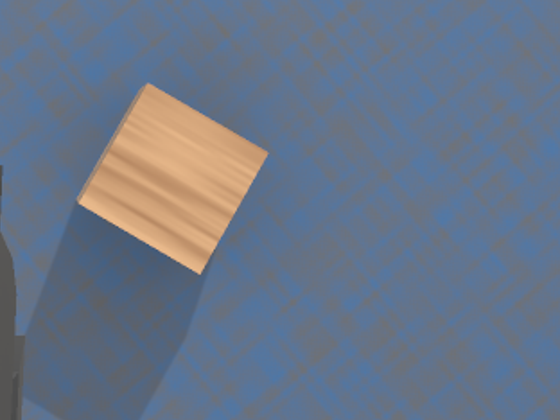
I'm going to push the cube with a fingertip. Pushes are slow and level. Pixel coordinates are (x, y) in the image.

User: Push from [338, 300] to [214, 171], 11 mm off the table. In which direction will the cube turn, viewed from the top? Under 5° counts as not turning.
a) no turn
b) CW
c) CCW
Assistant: c
